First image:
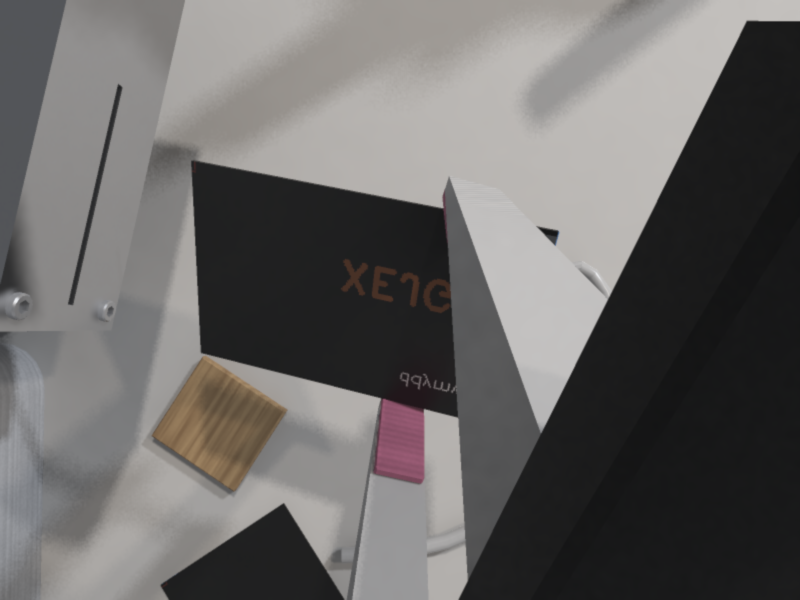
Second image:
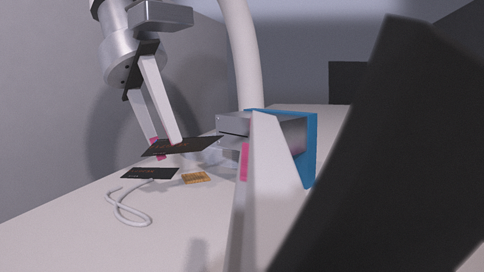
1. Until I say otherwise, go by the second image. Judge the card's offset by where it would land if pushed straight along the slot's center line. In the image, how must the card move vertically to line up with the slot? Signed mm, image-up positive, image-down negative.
+6 mm
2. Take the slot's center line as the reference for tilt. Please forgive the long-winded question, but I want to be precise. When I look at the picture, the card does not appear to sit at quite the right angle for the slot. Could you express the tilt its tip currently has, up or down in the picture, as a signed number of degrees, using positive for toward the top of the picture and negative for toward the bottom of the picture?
-6°
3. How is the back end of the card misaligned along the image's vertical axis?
Tilted up
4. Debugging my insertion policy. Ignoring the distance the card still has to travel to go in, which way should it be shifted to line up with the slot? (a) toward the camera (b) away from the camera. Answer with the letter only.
a
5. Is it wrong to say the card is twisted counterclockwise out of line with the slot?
No
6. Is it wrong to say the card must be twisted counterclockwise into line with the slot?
Yes
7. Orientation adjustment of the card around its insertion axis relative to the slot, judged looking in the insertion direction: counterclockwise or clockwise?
clockwise
